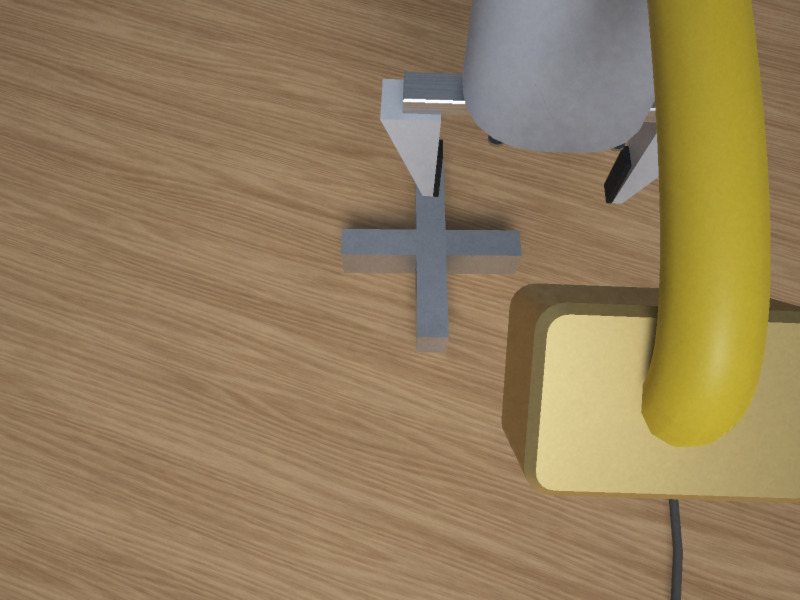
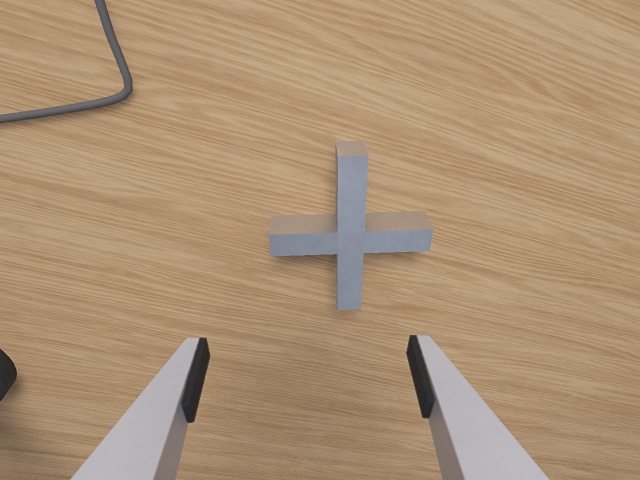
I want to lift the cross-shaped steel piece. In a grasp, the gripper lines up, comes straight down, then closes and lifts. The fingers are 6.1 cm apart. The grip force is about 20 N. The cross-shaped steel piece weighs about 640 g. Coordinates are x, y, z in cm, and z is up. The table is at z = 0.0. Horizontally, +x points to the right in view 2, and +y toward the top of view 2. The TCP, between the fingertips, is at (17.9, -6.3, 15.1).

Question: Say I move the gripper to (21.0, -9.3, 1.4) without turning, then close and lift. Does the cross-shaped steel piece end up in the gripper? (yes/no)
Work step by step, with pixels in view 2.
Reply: Open fingertips: (309, 205) and (406, 204)
Their height above the table: 1.4 cm
Way in: clear.
The fingers overlap it by 0.9 cm from their tips.
Width at the pads: 1.6 cm
Once gripped, the pads press on it head-on.
Weight: about 640 g
Center of mass: (349, 233), 2.3 cm horizontally from the middle of where it's gripped
The pads can hold that.
Answer: yes

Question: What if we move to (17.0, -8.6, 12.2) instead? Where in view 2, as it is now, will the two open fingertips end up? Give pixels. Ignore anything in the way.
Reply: (209, 327) and (363, 326)
